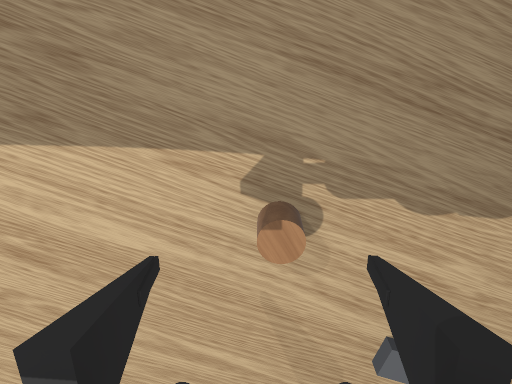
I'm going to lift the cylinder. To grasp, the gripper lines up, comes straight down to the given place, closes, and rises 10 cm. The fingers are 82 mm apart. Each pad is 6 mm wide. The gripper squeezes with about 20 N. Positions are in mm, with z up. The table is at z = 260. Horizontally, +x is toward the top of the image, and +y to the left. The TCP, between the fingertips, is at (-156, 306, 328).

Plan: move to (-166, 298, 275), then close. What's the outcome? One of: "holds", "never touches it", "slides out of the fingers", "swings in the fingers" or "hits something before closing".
holds

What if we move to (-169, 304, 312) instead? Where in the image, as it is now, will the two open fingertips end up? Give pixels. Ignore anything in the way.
(174, 269) and (358, 269)

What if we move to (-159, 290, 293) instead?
(209, 232) and (379, 231)
